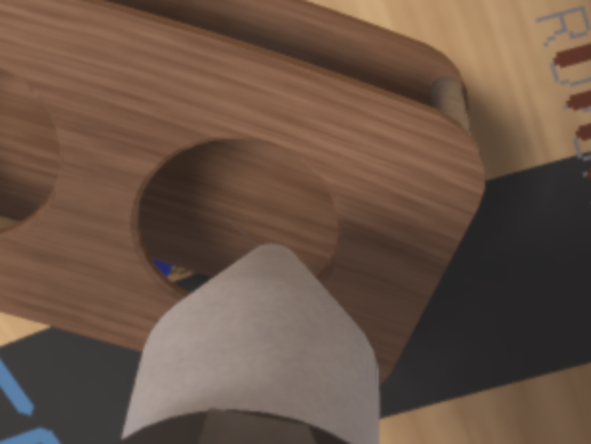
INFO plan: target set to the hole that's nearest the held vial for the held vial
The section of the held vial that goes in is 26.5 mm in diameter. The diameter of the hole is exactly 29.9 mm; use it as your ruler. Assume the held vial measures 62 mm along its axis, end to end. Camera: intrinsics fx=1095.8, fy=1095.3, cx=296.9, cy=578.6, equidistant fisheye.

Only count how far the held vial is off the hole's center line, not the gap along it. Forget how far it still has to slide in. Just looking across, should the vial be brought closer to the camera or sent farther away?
farther away
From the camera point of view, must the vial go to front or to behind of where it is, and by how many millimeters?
To behind, 8 mm
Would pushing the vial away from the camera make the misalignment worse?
No
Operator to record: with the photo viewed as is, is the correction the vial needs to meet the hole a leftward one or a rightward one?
Leftward
